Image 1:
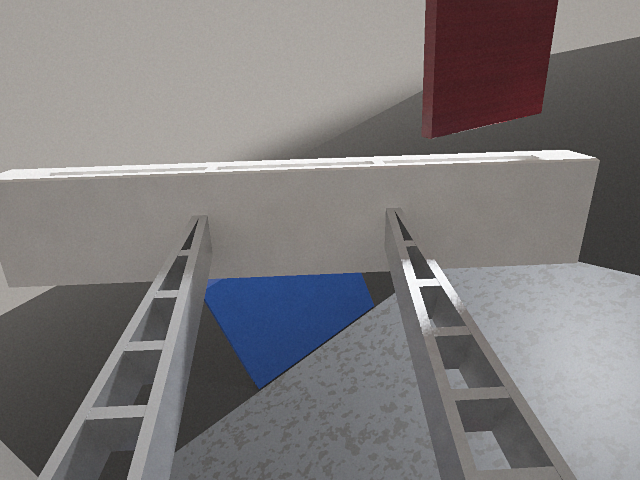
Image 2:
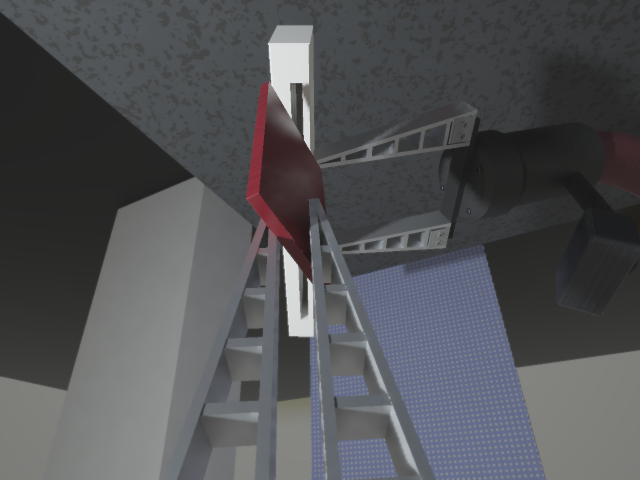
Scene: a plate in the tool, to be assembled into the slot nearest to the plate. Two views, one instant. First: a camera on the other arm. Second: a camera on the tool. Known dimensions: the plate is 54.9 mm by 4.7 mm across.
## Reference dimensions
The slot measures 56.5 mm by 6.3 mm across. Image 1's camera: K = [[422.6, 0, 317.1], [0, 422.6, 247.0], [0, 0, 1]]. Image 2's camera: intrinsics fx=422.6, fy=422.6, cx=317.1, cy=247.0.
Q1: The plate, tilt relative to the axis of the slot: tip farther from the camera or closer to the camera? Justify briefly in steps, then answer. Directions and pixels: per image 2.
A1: Tip at (293, 130)
50 mm back along its center line: (294, 183)
If it were straight, that would be at (284, 178)
The difference has a component of 3.9 px farther from the camera
At about 2.07 px/mm, that's 3.9 / 2.07 = 1.9 mm
Its back end leans asin(1.9 / 50) = 2° that way, so its tip points closer to the camera
Answer: closer
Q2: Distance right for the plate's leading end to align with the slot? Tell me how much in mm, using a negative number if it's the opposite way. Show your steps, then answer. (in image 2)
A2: Tip at (293, 130), slot at (298, 135)
Gap along the axis ≈ 11.8 mm
Pushed straight in, it lands at (294, 121)
Its miss has a component of 5.5 px left
Scale that way ≈ 1.86 px/mm
Offset = 5.5 / 1.86 = 3.0 mm
Answer: 3.0
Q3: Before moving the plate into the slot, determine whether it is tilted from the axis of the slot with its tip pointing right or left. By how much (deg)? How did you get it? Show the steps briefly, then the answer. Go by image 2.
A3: Tip at (293, 130)
50 mm back along its center line: (294, 183)
If it were straight, that would be at (284, 178)
The difference has a component of 10.8 px right
At about 2.38 px/mm, that's 10.8 / 2.38 = 4.5 mm
Its back end leans asin(4.5 / 50) = 5° that way, so its tip points left
Answer: 5° left
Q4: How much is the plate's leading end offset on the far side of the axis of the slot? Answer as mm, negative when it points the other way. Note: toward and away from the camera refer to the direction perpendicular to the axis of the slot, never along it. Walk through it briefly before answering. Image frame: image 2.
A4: Image 2: tip at (293, 130), slot at (298, 135)
Image 1: tip at (485, 124), slot at (460, 159)
Let g be the gap along the axis, d the offset away from image 2's camera, and s the offset to the right in image 2
s ≈ -3.0 mm
In image 2 it looks -2.3 mm out along the axis: 0.41 g + 0.91 d + 0.01 s = -2.3
In image 1 it looks 12.4 mm out along the axis: 0.98 g - 0.03 d - 0.17 s = 12.4
Solving: g = 11.9 mm, d = -7.9 mm
Answer: -7.9
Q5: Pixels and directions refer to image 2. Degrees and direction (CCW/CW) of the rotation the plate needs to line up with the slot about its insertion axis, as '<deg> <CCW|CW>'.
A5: 27 CW
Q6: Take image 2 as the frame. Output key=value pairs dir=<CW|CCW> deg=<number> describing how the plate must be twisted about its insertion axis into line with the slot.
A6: dir=CW deg=27
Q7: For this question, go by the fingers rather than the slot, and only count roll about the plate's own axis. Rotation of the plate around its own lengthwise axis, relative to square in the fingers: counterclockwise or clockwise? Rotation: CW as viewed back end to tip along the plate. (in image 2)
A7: counterclockwise
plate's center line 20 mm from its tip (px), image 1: (490, 63)
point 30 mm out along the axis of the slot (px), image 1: (469, 69)
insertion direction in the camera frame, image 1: [0.03, 0.93, 0.37]
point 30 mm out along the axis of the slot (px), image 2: (294, 161)
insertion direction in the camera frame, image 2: [0.03, -0.62, 0.78]
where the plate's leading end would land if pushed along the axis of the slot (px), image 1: (481, 157)
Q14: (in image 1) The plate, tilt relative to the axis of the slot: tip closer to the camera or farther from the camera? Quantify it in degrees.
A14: 6° farther
